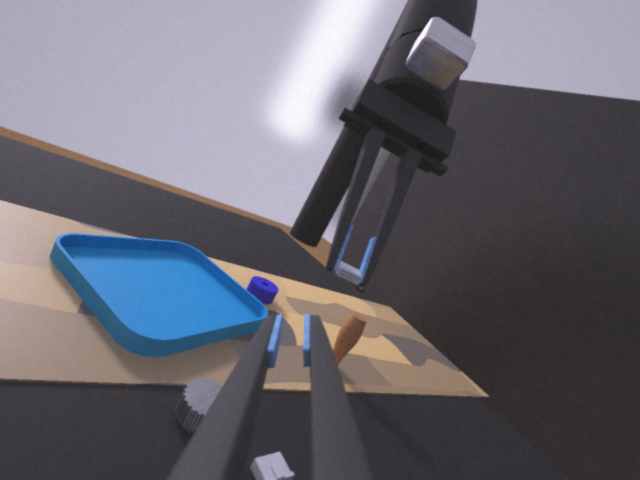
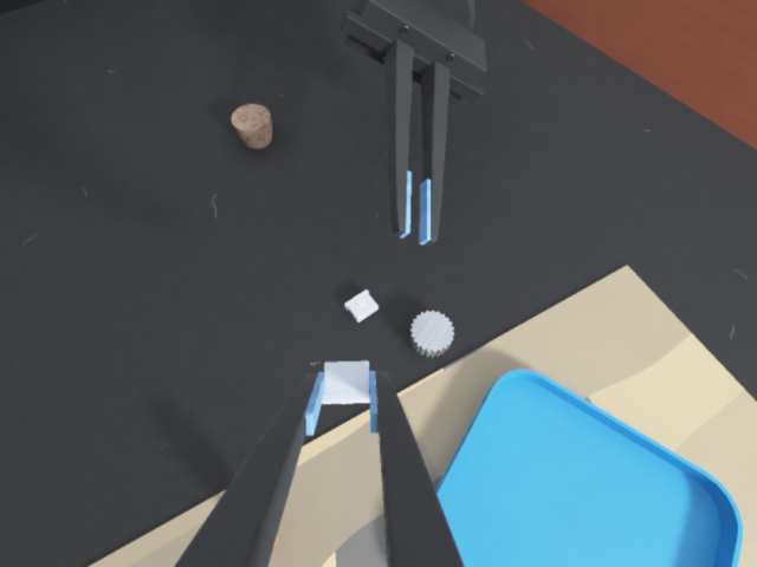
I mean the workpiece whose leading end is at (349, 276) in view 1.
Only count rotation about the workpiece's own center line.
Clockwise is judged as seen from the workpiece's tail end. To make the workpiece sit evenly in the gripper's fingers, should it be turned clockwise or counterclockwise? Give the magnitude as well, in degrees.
0°

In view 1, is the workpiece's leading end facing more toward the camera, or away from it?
Toward
